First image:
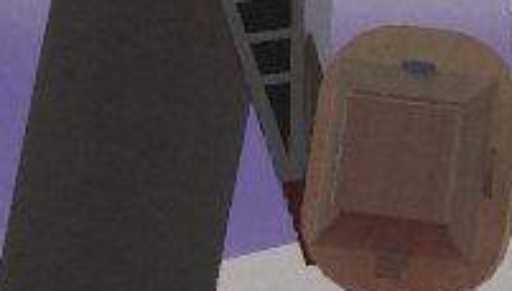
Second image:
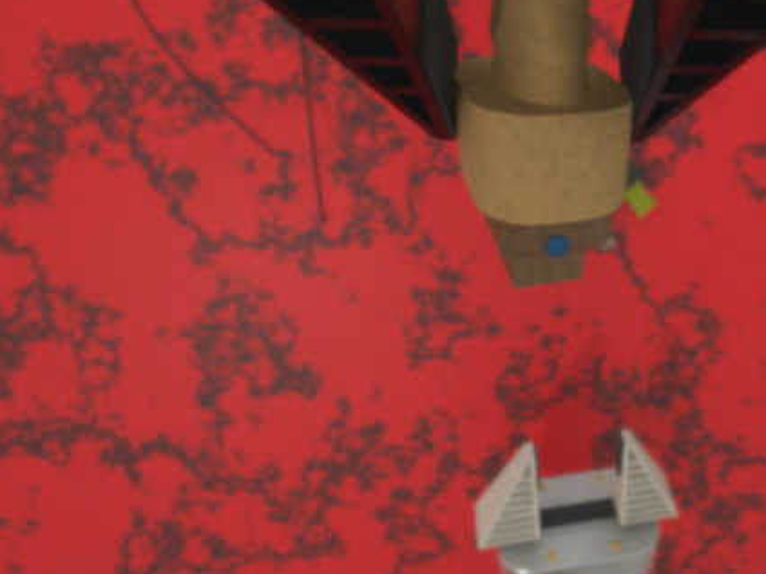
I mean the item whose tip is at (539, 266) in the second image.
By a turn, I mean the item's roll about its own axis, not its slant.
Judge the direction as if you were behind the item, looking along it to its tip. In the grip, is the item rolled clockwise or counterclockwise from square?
Counterclockwise
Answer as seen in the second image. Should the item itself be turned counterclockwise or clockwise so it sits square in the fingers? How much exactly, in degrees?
Clockwise, 15 degrees
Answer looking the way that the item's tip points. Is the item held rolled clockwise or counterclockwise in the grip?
Counterclockwise
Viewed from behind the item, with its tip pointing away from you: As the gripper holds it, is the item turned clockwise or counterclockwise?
Counterclockwise
